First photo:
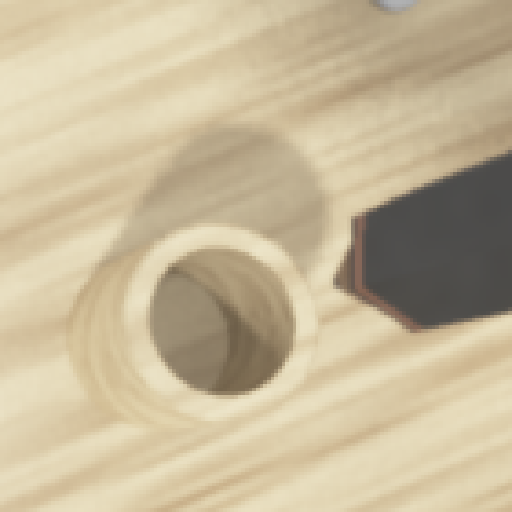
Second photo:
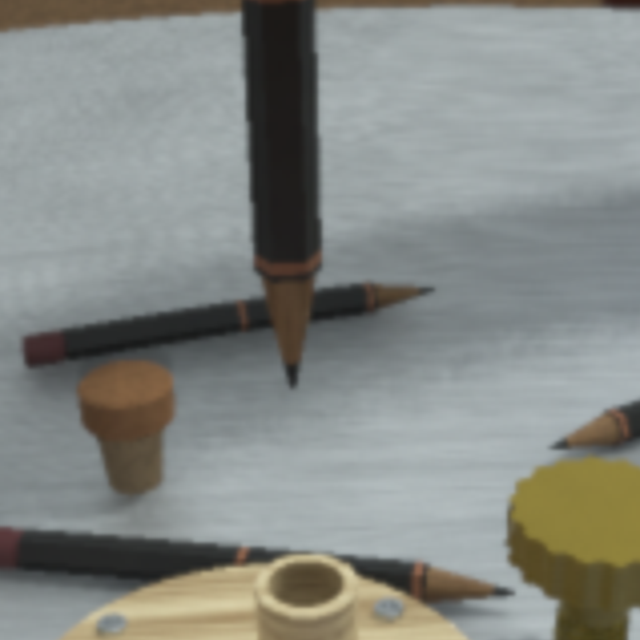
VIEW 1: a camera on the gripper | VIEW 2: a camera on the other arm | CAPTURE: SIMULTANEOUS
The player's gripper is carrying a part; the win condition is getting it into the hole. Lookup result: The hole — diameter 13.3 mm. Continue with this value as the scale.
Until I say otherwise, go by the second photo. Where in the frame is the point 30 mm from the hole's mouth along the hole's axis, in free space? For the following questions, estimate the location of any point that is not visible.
(299, 429)

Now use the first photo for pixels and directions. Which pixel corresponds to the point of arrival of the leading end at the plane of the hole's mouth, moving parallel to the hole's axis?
(228, 315)

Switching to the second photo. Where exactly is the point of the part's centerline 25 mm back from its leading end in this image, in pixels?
(286, 237)

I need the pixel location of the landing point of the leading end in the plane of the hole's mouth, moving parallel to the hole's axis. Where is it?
(301, 584)

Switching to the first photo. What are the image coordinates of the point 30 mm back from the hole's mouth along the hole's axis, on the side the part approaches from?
(305, 296)

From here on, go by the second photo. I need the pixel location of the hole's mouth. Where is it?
(305, 583)

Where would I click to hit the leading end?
(292, 387)

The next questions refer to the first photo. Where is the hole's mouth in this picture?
(221, 321)

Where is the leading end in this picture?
(338, 282)

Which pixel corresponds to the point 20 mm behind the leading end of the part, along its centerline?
(414, 259)
